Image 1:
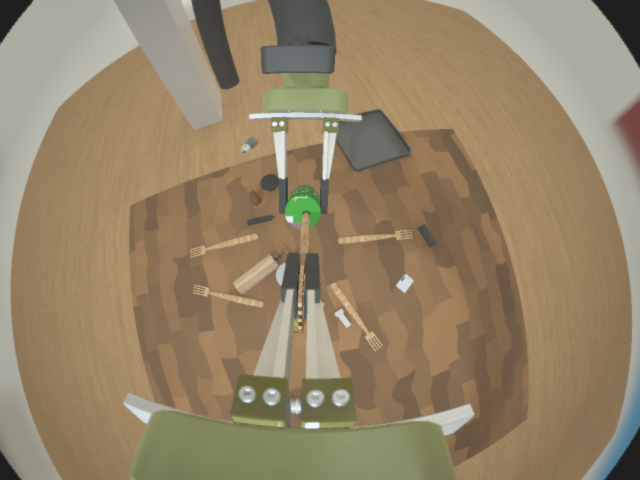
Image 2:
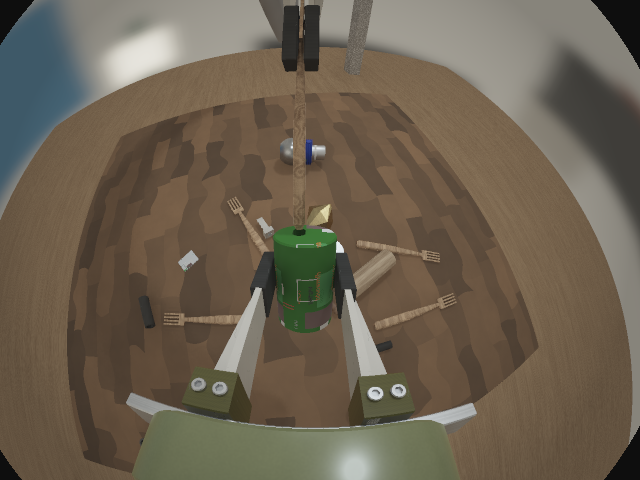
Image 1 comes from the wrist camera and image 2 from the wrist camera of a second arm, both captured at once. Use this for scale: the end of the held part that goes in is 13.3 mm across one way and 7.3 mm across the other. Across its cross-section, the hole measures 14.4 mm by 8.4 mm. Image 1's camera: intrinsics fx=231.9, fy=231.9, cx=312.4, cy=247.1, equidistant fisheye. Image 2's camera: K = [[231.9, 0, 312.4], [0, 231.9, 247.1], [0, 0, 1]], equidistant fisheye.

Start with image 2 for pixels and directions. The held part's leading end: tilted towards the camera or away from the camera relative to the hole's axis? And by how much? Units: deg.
0°
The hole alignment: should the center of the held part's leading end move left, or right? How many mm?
0.0 mm
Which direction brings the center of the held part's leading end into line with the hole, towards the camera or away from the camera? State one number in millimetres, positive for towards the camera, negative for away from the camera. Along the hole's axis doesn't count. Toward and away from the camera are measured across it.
0.0
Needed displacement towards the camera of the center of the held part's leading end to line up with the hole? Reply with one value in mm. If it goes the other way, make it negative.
0.0
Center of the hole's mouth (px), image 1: [306, 216]
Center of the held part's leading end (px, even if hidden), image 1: [306, 217]
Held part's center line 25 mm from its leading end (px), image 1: [305, 225]
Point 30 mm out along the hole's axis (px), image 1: [305, 225]
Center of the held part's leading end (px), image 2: [299, 228]
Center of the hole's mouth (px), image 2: [299, 232]
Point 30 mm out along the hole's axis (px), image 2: [299, 186]
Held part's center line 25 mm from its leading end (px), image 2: [299, 189]
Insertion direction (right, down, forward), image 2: [-0.02, 0.92, 0.39]
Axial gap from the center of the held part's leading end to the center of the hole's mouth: 2.8 mm
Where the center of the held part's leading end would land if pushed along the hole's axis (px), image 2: [299, 232]
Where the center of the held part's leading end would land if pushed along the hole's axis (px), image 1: [306, 216]
